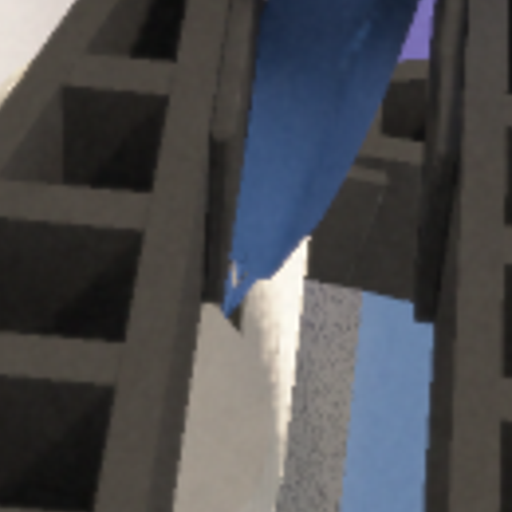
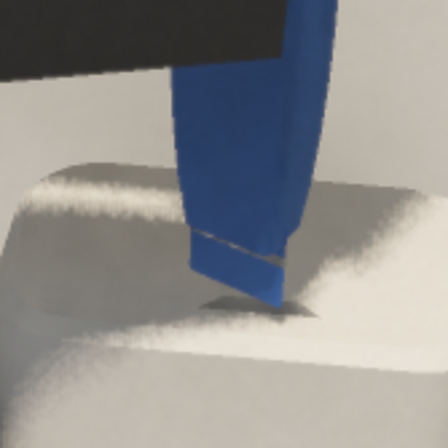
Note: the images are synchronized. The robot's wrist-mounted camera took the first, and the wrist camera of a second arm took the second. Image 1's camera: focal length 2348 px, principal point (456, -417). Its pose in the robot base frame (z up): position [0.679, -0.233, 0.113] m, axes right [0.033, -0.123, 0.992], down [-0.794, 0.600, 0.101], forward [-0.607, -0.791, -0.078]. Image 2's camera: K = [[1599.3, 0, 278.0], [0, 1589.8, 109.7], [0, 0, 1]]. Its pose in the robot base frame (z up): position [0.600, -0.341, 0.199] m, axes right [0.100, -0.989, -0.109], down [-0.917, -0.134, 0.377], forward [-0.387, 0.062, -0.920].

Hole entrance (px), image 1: (236, 274)
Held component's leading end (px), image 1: (249, 276)
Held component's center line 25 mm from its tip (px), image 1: (324, 58)
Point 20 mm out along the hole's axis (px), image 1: (267, 96)
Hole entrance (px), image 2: (260, 305)
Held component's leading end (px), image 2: (239, 284)
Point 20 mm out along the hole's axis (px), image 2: (280, 86)
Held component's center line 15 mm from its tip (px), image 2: (247, 128)
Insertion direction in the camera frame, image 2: [-0.08, 0.86, 0.50]
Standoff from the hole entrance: 0.3 cm
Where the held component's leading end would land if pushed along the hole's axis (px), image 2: (237, 310)
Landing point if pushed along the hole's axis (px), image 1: (245, 297)
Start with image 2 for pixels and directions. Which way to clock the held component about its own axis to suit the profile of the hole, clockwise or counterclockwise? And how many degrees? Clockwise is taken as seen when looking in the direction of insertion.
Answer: Counterclockwise, 27.7°
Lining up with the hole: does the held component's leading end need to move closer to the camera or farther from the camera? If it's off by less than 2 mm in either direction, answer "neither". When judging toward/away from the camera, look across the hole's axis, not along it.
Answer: neither
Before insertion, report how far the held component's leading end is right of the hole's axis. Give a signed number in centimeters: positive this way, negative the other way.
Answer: -0.2
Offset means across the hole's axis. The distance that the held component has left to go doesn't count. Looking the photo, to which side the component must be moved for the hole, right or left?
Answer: Right
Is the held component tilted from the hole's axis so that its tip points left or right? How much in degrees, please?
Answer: Right, 1.3°
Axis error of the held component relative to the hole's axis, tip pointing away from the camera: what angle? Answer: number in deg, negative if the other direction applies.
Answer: 4.9
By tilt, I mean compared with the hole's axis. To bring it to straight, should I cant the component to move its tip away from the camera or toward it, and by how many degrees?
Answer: Tip toward the camera, 4.9°
